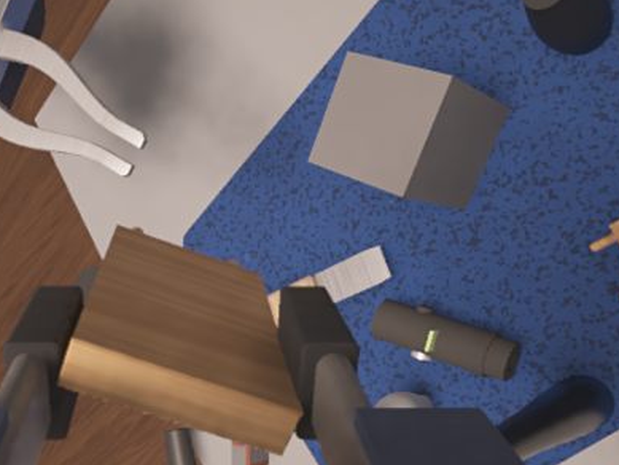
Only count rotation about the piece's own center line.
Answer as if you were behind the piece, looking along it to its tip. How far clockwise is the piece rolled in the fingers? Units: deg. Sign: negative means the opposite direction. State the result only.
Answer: 20

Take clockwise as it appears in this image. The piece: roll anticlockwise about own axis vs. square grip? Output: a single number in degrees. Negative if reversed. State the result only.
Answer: -20
